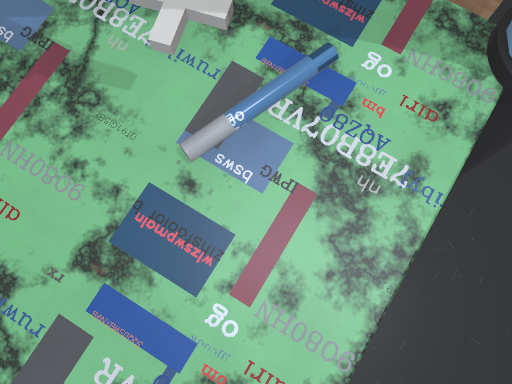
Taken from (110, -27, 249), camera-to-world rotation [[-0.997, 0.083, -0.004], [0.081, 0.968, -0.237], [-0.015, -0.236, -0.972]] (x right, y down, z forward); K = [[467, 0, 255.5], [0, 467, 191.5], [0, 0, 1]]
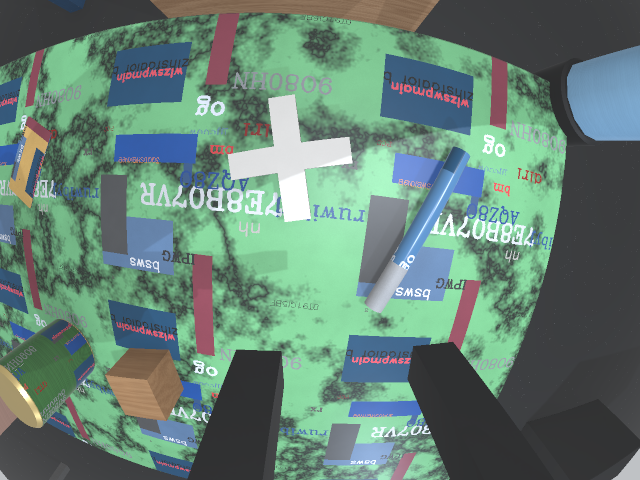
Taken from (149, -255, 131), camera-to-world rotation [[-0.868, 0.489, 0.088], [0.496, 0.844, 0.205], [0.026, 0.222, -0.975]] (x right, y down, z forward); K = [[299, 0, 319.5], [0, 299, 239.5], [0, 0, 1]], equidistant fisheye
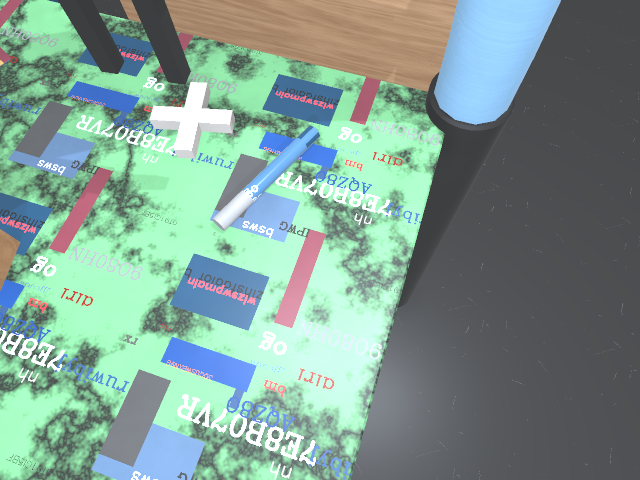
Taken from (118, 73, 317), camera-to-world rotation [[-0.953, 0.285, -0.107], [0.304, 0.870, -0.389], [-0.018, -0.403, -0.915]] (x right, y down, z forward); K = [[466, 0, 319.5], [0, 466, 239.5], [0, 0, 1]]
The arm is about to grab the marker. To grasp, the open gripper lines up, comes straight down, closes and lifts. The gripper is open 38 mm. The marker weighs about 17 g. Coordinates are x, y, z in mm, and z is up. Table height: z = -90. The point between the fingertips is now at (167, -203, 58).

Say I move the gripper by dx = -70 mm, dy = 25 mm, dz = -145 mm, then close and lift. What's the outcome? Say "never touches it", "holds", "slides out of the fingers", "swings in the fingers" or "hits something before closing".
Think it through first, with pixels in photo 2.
Open fingertips: (396, 229) and (441, 229)
Their height above the table: 3 mm
Way in: clear.
The fingers overlap it by 13 mm from their tips.
Width at the pads: 24 mm
Once gripped, the pads press on it head-on.
Weight: about 17 g
Center of mass: (419, 231), 0 mm horizontally from the middle of where it's gripped
The pads can hold that.
Answer: holds

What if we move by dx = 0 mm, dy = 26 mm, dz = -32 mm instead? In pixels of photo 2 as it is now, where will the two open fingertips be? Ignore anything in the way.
(322, 362) and (409, 357)
